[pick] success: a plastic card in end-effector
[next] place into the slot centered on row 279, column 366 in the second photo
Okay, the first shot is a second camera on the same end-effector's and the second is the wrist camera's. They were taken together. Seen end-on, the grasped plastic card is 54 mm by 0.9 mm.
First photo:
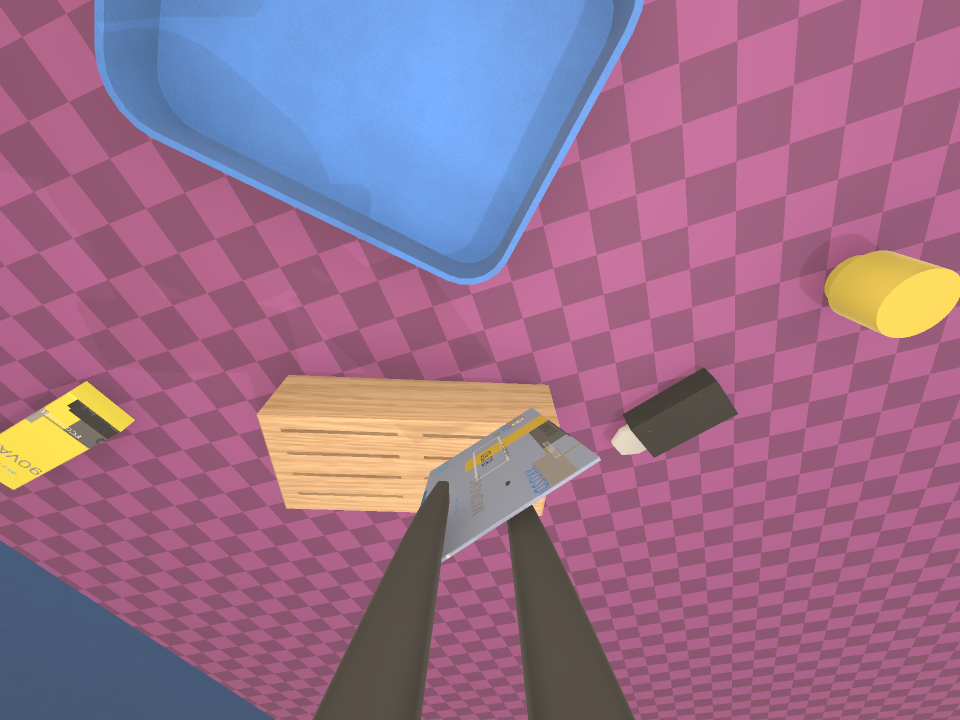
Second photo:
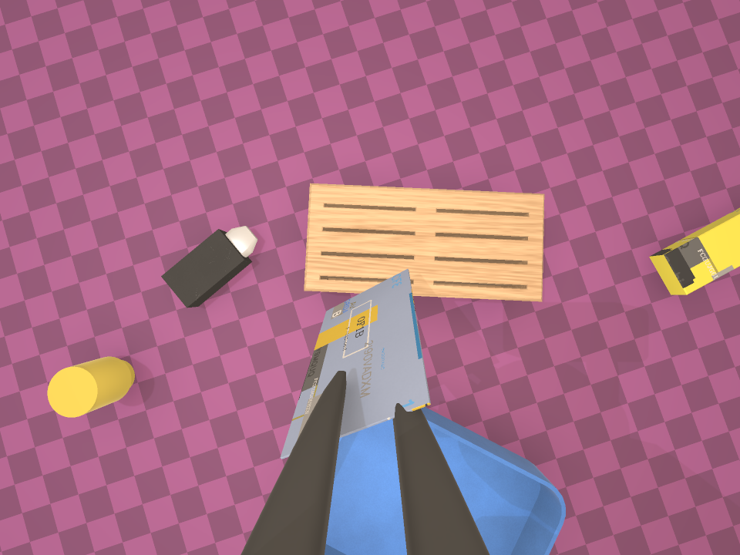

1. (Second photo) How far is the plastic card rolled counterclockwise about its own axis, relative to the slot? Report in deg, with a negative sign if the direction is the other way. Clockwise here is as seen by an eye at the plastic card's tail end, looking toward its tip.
33.9
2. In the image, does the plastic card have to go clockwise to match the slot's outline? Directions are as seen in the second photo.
Yes.
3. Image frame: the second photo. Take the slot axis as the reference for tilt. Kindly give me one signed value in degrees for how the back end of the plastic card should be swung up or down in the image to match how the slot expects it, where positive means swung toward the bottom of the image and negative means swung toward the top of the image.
-29.8°
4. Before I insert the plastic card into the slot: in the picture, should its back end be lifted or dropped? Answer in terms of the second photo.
Lifted
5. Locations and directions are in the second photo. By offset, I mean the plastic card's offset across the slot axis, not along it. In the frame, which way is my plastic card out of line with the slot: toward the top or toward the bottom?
bottom
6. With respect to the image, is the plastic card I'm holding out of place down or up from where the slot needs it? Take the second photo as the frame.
down
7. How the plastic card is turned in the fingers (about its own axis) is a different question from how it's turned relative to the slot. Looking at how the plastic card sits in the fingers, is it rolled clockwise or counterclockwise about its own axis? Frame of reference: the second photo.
Counterclockwise
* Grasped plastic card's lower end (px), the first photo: [481, 440]
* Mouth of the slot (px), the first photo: [480, 438]
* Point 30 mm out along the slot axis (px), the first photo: [480, 487]
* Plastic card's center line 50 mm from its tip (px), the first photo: [489, 474]
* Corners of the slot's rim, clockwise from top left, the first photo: [423, 434], [537, 438], [537, 441], [423, 437]
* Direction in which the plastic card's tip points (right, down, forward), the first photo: [-0.04, -0.01, 1.00]
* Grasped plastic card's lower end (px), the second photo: [365, 291]
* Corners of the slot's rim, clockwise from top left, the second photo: [320, 275], [412, 280], [412, 283], [320, 279]
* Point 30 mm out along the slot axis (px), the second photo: [365, 277]
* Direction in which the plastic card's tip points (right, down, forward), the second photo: [0.04, -0.46, 0.89]
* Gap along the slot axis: 8.9 mm
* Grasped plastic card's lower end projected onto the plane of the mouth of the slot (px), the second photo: [365, 291]
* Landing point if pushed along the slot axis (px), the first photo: [481, 427]
